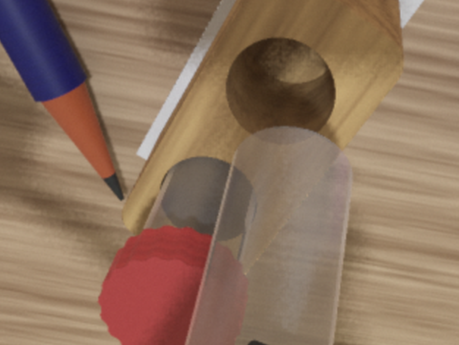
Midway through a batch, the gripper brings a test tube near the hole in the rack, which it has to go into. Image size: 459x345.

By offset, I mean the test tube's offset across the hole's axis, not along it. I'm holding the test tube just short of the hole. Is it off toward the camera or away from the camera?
It's off away from the camera.

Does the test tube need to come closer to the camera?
Yes.

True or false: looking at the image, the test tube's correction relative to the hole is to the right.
False

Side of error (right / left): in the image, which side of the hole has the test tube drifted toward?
Right

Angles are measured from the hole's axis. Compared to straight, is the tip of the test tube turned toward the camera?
Yes
